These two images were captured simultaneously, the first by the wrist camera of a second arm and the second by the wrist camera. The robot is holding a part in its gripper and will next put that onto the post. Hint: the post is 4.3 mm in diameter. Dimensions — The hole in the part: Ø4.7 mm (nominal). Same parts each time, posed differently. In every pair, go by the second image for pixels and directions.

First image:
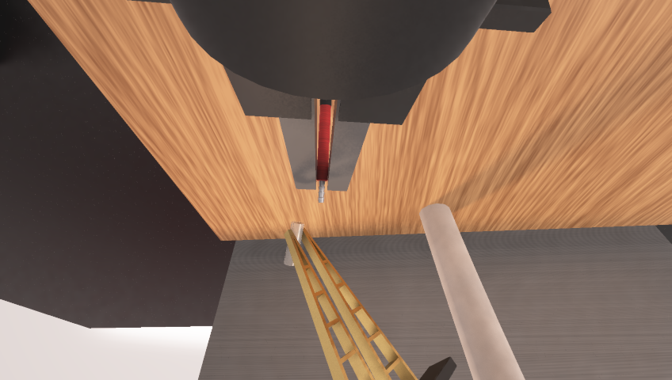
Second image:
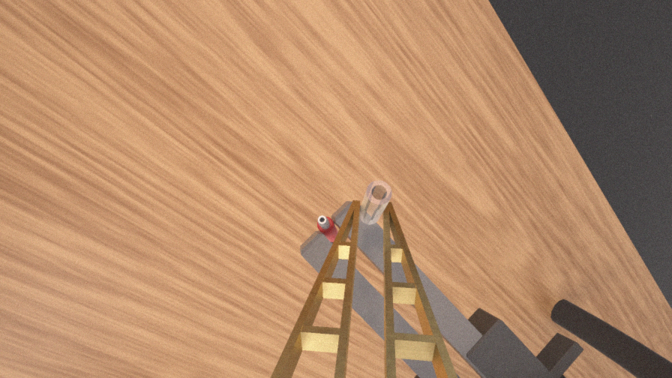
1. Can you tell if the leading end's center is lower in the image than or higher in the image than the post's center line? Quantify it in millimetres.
0.0 mm
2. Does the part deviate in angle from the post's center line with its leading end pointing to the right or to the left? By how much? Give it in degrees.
5 deg left
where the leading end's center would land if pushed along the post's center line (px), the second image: (368, 219)
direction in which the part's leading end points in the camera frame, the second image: [-0.03, 0.33, 0.94]

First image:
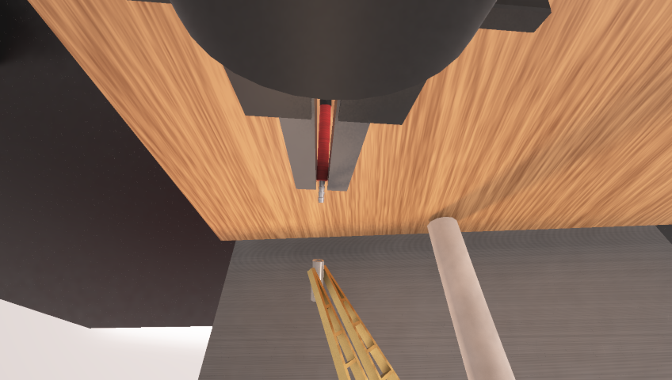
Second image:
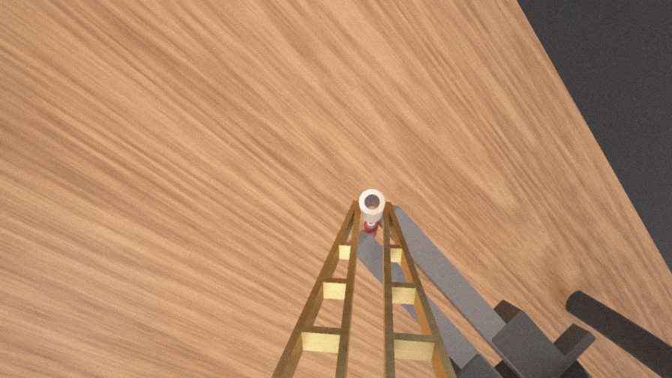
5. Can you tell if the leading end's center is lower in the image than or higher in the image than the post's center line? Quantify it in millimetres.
0.0 mm
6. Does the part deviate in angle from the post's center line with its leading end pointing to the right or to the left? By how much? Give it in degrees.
0 deg
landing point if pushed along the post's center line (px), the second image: (371, 222)
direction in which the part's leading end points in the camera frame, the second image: [0.09, 0.19, 0.98]
